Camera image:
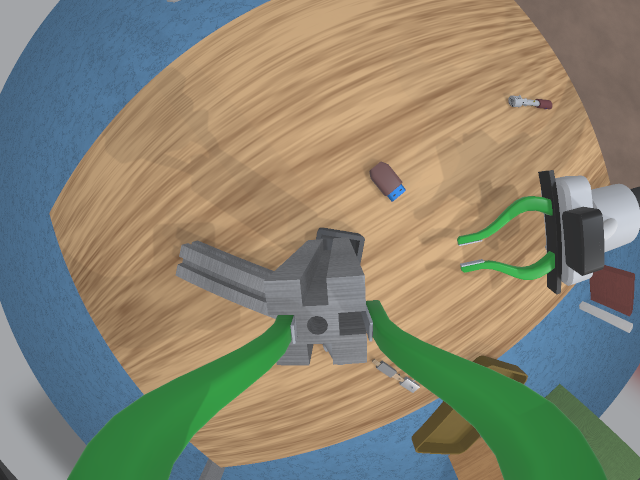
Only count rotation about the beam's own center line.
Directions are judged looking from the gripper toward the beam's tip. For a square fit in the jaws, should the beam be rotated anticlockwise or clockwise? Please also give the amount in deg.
2° clockwise
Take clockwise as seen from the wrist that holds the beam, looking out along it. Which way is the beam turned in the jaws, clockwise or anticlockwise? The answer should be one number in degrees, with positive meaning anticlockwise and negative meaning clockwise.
+2
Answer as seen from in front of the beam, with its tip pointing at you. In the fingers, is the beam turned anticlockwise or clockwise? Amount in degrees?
2° clockwise
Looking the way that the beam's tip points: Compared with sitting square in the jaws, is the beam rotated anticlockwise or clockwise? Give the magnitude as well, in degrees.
2° anticlockwise
